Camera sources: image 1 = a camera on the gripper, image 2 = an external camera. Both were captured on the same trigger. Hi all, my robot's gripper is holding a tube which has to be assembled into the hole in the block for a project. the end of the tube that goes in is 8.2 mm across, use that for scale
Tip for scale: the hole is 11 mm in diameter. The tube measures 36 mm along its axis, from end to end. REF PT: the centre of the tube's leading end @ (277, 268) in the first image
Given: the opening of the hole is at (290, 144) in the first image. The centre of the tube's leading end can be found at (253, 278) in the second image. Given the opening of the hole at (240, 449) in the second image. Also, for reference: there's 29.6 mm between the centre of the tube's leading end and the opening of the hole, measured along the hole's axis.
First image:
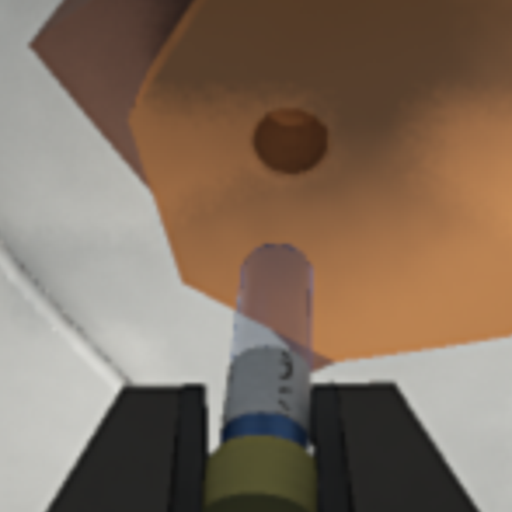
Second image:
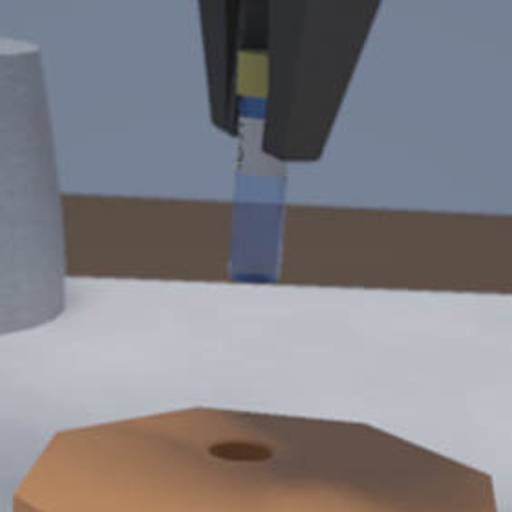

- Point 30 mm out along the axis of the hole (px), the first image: (281, 273)
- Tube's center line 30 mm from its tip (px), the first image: (261, 474)
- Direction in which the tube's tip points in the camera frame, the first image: [0.04, -0.45, 0.89]
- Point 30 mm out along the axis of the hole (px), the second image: (253, 276)
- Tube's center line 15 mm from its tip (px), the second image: (260, 187)
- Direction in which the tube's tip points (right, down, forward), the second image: [-0.07, 0.93, 0.36]
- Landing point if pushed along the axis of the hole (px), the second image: (241, 448)
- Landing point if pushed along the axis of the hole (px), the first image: (286, 141)

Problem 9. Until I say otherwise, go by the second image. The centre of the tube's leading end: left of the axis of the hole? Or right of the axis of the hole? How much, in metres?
Right, 0.0001 m

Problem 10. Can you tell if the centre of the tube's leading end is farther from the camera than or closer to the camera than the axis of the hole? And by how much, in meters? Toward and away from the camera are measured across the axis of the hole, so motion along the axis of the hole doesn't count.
Farther, 0.0006 m
